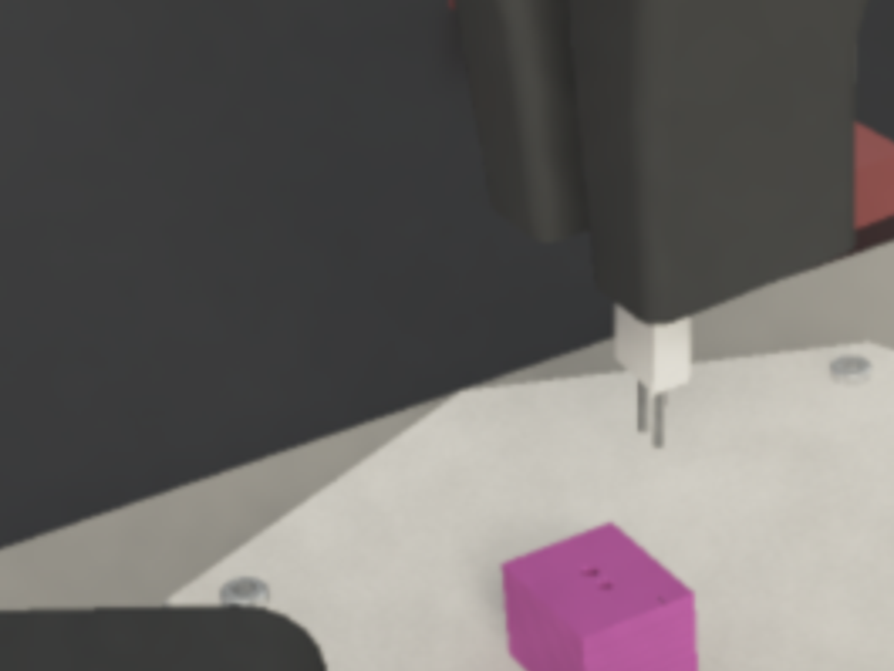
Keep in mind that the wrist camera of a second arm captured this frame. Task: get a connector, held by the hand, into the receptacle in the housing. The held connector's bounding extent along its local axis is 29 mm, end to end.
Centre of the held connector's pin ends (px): [650, 437]
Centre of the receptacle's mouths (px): [597, 577]
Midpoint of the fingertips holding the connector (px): [670, 223]
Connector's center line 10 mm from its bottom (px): [652, 343]
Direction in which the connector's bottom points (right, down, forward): [-0.08, 0.79, 0.60]
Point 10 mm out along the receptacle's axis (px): [591, 484]
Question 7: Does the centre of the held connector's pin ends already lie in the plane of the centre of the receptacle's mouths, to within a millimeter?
No
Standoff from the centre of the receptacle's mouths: 15.0 mm
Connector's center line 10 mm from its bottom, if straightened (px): [645, 338]
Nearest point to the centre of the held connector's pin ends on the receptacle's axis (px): [588, 436]
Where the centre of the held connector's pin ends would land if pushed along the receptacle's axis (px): [657, 579]
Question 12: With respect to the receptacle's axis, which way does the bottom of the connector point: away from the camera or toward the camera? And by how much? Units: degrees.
Away, 5.1 degrees
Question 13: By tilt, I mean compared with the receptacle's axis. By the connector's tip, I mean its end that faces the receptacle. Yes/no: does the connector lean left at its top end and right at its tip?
no
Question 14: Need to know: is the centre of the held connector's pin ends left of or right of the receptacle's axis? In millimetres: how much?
Right, 5.3 mm
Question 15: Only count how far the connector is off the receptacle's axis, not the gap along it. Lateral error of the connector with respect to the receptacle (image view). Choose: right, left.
Right
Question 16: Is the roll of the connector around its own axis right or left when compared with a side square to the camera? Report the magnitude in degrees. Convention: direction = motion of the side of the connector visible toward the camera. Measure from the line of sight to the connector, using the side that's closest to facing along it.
Can't tell exactly from this view: somewhere between 25.0 degrees right and 60.0 degrees right. I'd look again from closer, or from another side.
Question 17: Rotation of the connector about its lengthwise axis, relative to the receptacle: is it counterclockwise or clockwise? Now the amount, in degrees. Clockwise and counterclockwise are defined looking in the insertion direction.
Hard to tell from this view: probably between 31.0 degrees clockwise and 4.0 degrees counterclockwise. A closer look or another angle would help.
